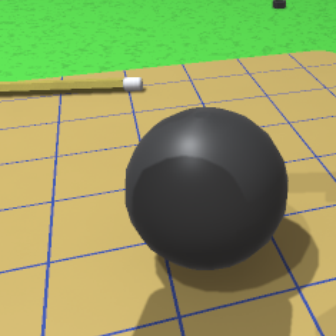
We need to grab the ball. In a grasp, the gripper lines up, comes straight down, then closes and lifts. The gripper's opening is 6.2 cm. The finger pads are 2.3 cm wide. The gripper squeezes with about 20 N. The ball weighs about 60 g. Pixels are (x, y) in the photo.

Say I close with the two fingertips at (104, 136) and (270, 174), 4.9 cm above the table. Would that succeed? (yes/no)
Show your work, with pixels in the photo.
Way in: clear.
The fingers overlap it by 0.9 cm from their tips.
They meet a corner or a slope.
That's too steep for friction to hold.
Answer: no
